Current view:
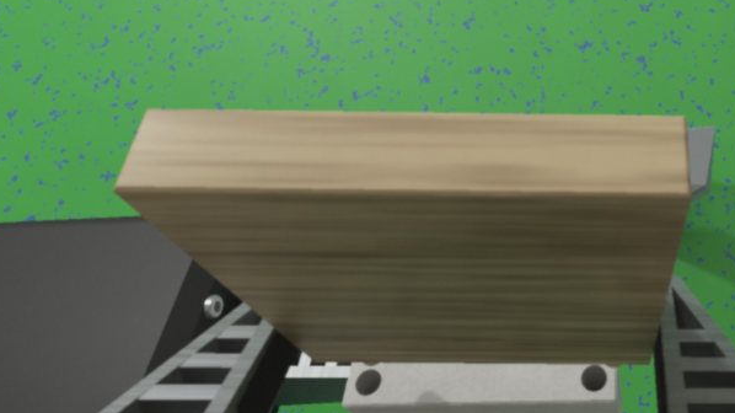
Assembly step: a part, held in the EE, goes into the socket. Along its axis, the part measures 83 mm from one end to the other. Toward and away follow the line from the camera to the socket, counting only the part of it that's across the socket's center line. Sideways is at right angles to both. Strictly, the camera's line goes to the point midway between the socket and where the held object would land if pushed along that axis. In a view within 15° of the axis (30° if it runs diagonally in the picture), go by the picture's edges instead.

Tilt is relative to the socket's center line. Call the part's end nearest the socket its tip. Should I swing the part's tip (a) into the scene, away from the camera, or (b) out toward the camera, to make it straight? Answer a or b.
b

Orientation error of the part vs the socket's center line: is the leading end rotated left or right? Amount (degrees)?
Left, 0.3°

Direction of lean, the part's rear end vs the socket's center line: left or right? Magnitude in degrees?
Right, 0.3°

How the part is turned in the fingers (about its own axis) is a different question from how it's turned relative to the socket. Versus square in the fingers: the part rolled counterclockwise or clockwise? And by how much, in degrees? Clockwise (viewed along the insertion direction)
0.0°

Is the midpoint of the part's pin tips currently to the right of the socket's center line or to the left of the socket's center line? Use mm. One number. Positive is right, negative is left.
4.4

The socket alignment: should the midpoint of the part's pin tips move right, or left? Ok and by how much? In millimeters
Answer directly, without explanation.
Left, 4.4 mm

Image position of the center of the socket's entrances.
x=480, y=380

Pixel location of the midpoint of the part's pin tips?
x=493, y=354

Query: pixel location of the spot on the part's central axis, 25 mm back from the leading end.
x=478, y=316

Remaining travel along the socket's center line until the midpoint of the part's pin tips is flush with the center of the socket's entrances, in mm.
10.5 mm

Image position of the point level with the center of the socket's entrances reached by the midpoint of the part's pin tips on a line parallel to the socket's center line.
x=502, y=374

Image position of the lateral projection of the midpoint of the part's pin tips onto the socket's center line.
x=470, y=360
